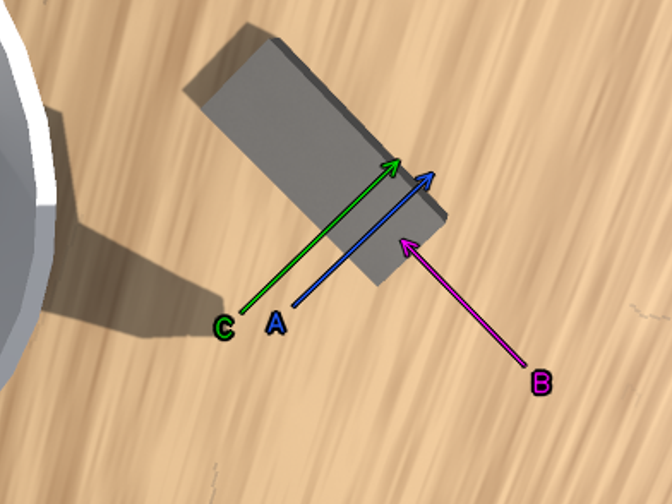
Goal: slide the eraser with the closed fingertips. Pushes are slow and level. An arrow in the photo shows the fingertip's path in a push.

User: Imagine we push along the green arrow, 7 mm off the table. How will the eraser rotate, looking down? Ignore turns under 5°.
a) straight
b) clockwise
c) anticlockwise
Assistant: c
